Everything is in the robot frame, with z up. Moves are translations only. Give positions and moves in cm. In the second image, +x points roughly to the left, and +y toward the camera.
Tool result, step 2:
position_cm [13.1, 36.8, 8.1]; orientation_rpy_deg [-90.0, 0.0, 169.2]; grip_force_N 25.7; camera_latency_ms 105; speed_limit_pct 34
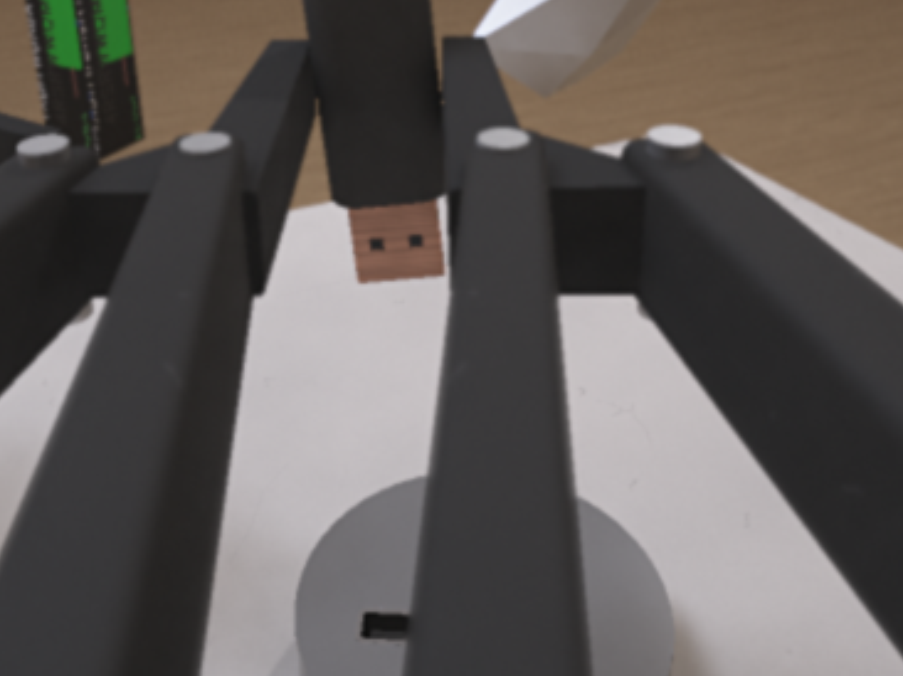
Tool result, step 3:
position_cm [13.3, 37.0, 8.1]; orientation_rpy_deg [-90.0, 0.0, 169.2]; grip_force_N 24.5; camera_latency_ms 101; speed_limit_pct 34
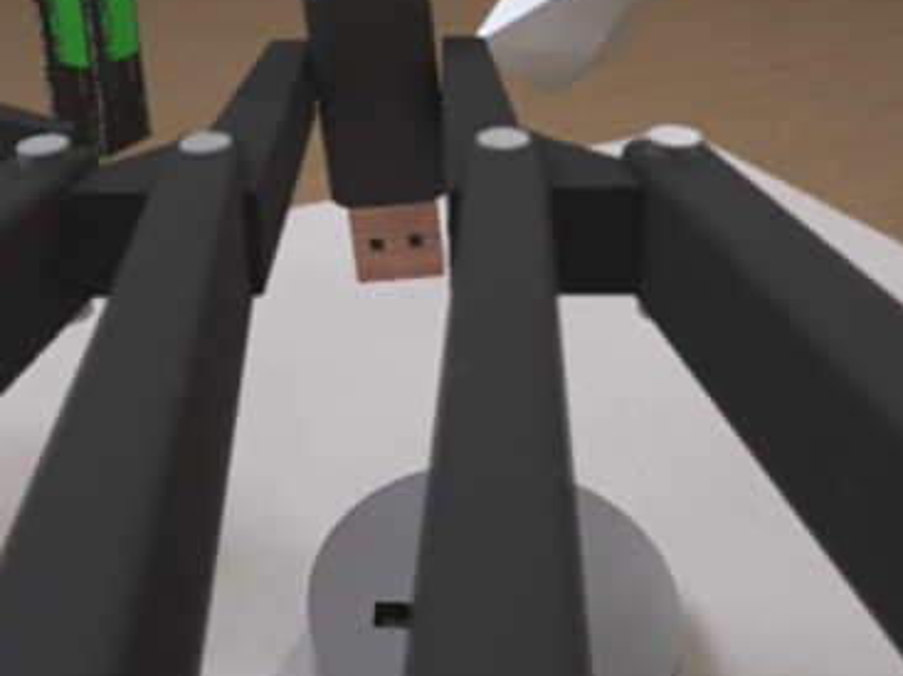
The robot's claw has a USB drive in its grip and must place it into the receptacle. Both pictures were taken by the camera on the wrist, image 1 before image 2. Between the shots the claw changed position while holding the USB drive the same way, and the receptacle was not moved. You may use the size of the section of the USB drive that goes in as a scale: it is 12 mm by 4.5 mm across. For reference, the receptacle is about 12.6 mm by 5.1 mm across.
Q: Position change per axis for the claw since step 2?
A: [0.2, 0.2, 0.0]
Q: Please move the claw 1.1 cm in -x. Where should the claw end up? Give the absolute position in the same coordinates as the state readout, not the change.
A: [12.2, 37.0, 8.1]
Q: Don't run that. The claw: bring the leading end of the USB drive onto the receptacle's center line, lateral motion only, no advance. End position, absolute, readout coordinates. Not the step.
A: [13.3, 36.9, 8.1]
